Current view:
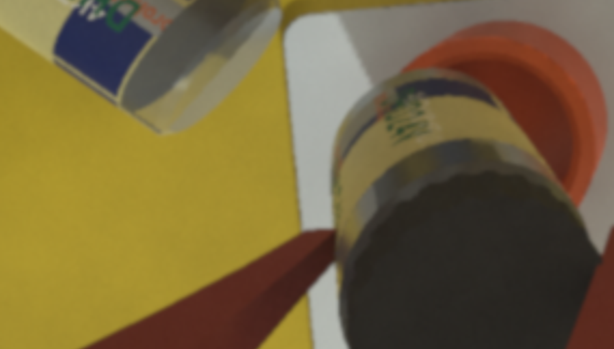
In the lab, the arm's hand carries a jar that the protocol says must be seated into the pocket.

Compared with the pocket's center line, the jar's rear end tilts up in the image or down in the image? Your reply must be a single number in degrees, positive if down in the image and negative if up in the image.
1
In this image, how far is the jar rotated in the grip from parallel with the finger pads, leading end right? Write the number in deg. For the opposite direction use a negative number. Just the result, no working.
-22
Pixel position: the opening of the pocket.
(482, 148)
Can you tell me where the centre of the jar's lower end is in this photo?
(424, 153)
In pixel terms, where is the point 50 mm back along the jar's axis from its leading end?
(453, 234)
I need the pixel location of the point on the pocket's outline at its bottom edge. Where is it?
(483, 236)
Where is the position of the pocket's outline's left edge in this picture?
(393, 149)
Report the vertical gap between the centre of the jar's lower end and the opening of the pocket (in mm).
8.5 mm
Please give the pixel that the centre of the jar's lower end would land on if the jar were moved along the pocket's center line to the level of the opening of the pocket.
(435, 142)
